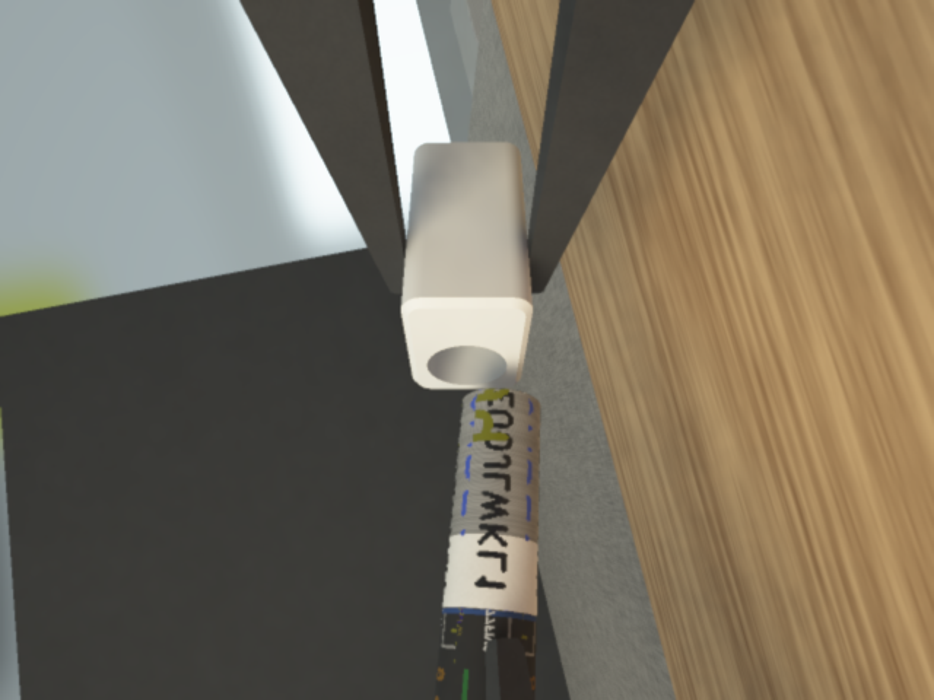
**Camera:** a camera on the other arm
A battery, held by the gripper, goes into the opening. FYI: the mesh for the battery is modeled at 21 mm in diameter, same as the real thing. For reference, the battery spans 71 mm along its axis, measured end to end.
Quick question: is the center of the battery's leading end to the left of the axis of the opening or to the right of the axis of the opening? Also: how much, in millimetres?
right, 9.2 mm
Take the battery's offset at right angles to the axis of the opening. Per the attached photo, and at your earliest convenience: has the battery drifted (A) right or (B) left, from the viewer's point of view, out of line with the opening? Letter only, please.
A
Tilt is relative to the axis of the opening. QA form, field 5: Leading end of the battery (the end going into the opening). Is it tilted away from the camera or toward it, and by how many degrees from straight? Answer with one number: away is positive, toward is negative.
-2.0°
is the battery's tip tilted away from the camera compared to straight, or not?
no
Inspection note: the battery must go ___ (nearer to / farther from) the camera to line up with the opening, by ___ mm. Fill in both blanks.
Nearer to, 3.6 mm
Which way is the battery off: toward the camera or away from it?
Away from the camera, 3.6 mm.
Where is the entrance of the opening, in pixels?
(466, 366)
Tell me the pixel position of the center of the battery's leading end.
(501, 403)
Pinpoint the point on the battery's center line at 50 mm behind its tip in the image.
(489, 608)
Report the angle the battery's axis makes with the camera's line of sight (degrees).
66.2°
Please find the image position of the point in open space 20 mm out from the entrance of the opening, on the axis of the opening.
(466, 435)
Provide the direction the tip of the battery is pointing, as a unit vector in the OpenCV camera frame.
[0.08, -0.87, 0.49]
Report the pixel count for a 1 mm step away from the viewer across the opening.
1.8
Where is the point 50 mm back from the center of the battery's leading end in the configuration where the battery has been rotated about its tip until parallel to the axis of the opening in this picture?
(508, 608)
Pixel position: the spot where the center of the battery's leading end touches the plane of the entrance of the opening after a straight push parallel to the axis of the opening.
(500, 372)
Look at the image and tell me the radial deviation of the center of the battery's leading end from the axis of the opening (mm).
9.9 mm
